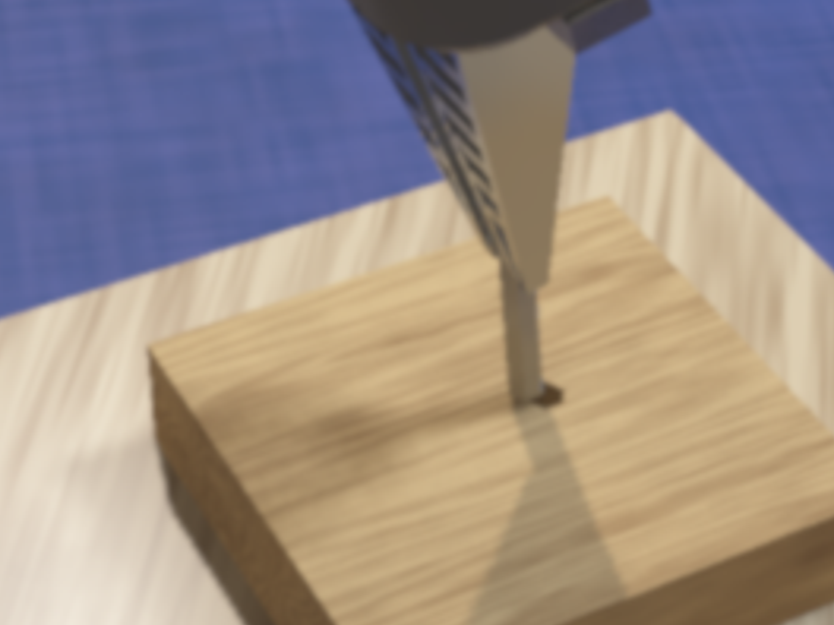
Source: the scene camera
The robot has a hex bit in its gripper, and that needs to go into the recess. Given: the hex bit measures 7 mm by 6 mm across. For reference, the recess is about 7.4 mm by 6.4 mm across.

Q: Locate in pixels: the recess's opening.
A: [545, 395]

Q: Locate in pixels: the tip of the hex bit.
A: [525, 389]

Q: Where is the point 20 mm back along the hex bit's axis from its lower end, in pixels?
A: [519, 303]

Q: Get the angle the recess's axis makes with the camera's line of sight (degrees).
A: 48 deg

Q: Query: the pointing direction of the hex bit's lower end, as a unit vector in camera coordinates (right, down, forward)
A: [0.06, 0.77, 0.63]

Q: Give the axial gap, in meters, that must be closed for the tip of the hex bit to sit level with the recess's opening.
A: 0.0017 m

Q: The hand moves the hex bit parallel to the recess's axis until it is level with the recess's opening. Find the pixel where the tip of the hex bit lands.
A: [525, 396]

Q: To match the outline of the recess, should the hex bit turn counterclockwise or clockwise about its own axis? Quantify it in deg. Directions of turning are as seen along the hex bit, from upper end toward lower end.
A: Hard to tell from this view: probably between 4 deg clockwise and 24 deg counterclockwise. I'd look again from closer, or from another side.

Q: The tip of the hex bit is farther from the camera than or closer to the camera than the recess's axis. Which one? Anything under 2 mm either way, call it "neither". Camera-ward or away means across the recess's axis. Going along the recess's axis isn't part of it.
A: neither

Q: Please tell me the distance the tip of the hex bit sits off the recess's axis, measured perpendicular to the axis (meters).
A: 0.0036 m
